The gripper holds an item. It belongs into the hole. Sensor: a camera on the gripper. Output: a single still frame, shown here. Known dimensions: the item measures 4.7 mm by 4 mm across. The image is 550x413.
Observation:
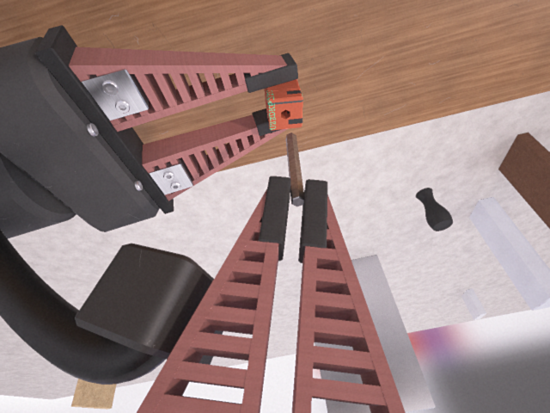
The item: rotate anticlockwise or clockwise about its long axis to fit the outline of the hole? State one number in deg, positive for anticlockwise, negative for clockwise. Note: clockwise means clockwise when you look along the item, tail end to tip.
+8
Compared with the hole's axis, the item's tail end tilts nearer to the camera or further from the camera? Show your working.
Tip at [291, 137]
30 mm back along its center line: [296, 185]
If it were straight, that would be at [303, 191]
The difference has a component of 6.7 px nearer to the camera
At about 1.96 px/mm, that's 6.7 / 1.96 = 3.4 mm
Its tail end leans asin(3.4 / 30) = 7° that way, so its tip points further from the camera
Answer: Nearer
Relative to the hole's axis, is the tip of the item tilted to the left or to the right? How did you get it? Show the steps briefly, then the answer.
Tip at [291, 137]
30 mm back along its center line: [296, 185]
If it were straight, that would be at [303, 191]
The difference has a component of 5.5 px to the left
At about 2.96 px/mm, that's 5.5 / 2.96 = 1.9 mm
Its tail end leans asin(1.9 / 30) = 4° that way, so its tip points to the right
Answer: Right
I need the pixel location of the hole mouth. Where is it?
[285, 114]
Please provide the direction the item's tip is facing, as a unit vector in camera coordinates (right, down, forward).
[-0.04, -0.72, 0.70]
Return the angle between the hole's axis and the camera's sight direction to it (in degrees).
34 degrees
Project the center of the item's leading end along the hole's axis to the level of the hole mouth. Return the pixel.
[285, 111]
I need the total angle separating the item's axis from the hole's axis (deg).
8 degrees
